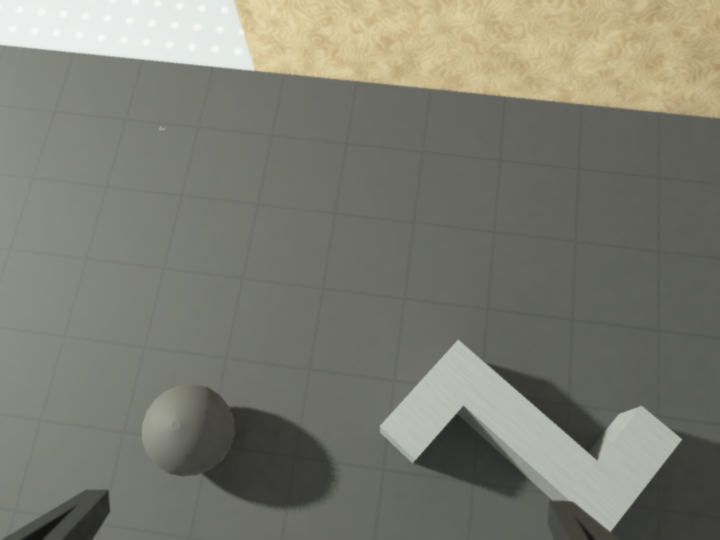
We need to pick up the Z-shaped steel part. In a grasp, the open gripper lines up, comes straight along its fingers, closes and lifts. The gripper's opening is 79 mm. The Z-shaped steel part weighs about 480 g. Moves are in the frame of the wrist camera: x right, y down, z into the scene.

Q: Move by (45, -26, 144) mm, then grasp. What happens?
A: The fingers miss it, and close on air.

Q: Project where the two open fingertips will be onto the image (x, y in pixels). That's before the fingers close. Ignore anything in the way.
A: (358, 309) and (560, 312)

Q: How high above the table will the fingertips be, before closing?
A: 25 mm
